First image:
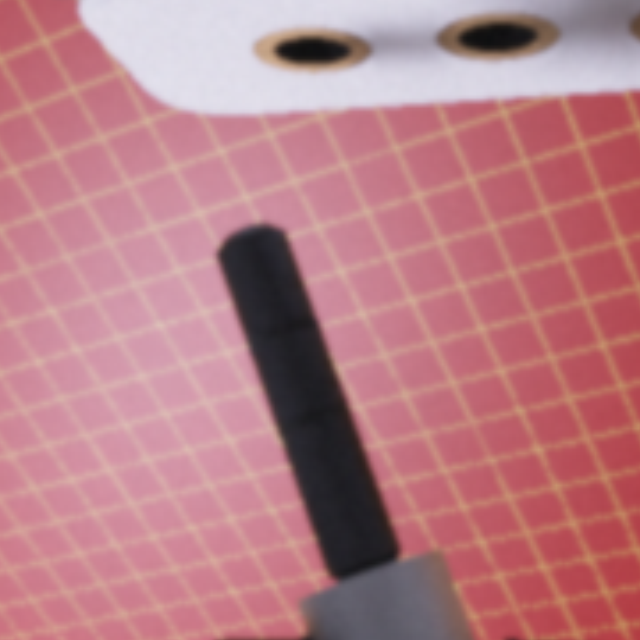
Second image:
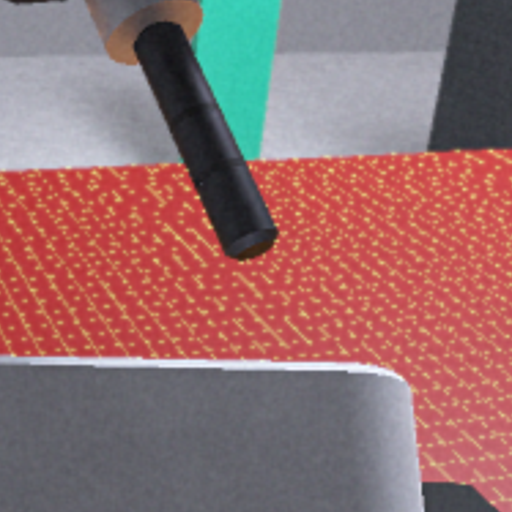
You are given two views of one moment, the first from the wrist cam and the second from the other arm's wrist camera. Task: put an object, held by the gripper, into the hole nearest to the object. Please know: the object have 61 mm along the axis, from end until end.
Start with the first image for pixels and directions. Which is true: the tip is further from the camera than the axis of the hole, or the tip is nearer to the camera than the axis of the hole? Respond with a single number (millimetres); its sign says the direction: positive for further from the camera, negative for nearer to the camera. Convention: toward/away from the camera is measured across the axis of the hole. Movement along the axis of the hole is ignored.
1.1

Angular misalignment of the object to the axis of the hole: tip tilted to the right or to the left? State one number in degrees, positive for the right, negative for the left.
-20

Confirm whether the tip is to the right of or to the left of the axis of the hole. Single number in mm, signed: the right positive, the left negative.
-5.2

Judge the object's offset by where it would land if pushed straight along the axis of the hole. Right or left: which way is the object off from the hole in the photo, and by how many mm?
Left, 5.2 mm

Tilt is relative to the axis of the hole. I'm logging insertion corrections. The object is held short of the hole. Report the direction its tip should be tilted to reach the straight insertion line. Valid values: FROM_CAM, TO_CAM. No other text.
TO_CAM

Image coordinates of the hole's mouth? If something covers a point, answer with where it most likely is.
[312, 50]

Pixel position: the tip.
[247, 233]

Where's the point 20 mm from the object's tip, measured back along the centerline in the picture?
[327, 456]

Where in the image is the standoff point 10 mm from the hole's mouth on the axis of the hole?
[310, 162]

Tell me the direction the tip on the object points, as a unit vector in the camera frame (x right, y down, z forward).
[-0.33, -0.92, 0.22]

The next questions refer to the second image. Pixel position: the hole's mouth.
[210, 395]

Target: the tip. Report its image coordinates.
[255, 251]

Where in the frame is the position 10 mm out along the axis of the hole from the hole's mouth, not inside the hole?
[207, 303]

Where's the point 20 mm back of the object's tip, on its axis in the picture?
[186, 101]

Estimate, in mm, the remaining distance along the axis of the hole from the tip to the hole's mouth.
16.0 mm

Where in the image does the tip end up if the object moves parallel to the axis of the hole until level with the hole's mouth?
[262, 396]

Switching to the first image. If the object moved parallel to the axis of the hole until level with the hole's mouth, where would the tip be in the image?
[251, 54]

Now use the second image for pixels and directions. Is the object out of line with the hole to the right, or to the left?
right
